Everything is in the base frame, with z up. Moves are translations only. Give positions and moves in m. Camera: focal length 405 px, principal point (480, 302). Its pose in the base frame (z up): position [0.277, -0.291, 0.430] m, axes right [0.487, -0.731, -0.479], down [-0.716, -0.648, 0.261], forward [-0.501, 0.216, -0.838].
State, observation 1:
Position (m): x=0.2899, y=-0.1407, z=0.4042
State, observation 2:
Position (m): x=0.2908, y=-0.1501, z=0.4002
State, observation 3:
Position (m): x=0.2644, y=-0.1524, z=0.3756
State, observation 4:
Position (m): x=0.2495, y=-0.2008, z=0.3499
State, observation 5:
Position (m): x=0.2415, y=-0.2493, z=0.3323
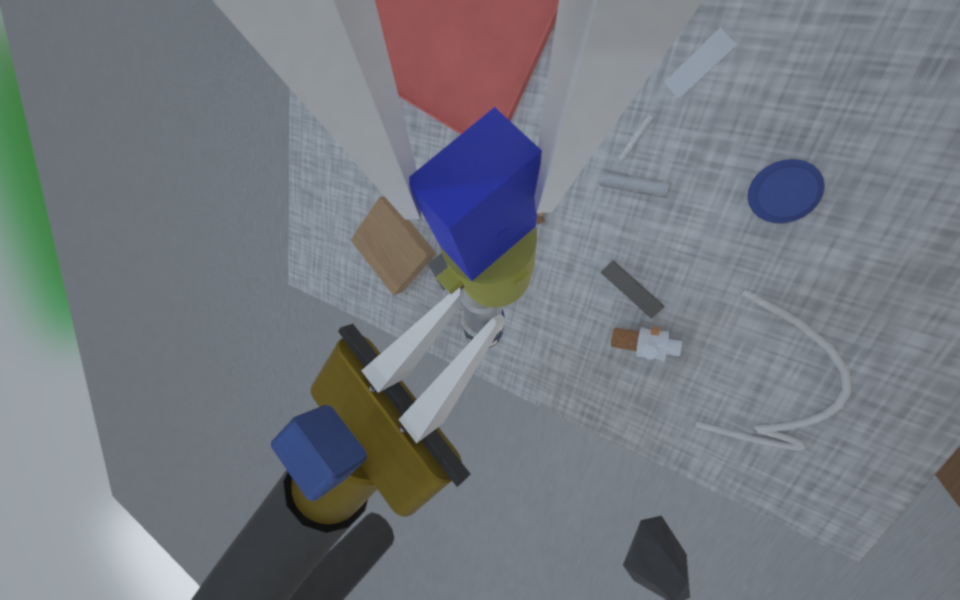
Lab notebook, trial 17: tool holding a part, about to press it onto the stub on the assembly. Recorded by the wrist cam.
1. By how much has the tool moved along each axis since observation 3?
x=-0.0229, y=-0.0969, z=-0.0433
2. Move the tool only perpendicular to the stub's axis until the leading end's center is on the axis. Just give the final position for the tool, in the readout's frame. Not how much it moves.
x=0.2413, y=-0.2406, z=0.3325
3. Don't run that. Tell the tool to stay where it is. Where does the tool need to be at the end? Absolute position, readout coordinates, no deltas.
x=0.2415, y=-0.2493, z=0.3323
